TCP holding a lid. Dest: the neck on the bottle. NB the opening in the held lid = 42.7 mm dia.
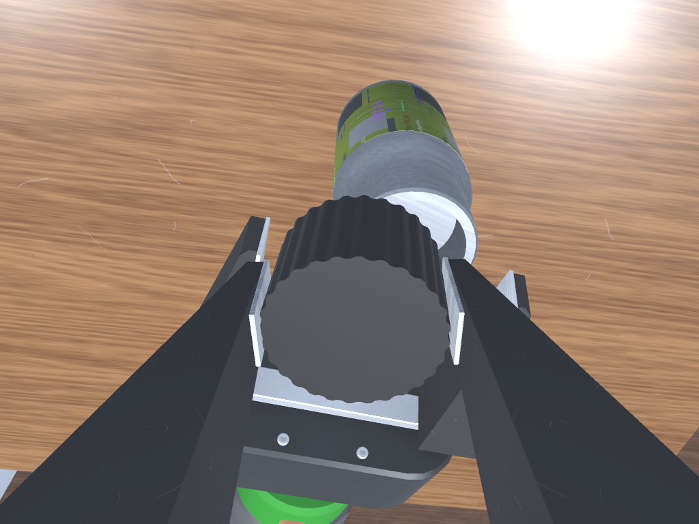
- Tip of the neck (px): [410, 249]
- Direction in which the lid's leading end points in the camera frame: [0.06, -0.55, 0.84]
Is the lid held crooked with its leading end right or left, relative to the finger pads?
Right
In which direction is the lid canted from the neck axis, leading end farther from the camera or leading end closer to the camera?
Farther
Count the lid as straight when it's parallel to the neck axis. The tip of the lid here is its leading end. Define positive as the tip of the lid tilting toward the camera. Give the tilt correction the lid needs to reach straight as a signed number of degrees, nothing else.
2.1
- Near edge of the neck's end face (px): [406, 191]
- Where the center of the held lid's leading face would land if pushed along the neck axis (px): [359, 252]
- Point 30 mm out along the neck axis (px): [420, 313]
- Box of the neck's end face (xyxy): [345, 191, 475, 300]
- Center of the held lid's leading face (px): [359, 267]
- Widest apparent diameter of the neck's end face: 131 px
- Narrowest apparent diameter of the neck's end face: 108 px
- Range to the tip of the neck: 16.5 cm
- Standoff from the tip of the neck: 8 mm
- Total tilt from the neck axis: 3.8°
